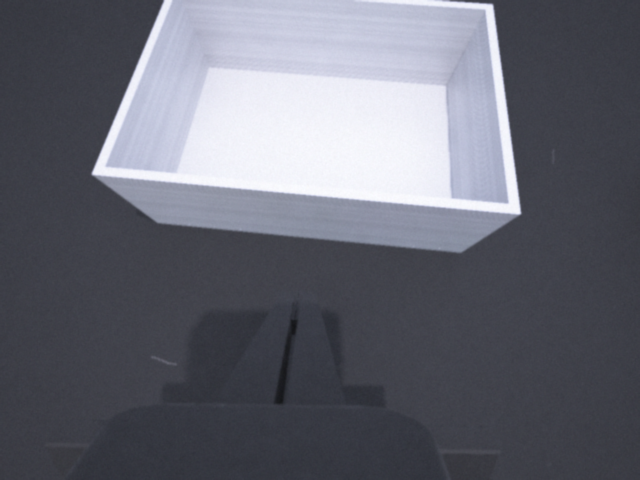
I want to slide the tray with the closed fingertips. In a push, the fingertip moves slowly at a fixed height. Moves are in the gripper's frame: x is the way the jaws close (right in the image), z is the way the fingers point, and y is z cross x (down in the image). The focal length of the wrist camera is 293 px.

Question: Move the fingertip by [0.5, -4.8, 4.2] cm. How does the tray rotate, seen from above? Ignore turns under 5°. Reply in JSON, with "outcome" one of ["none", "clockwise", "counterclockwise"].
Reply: {"outcome": "none"}

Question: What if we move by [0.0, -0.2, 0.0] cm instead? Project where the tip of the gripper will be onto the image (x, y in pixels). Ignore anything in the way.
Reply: [298, 293]

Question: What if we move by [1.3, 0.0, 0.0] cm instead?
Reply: [328, 298]
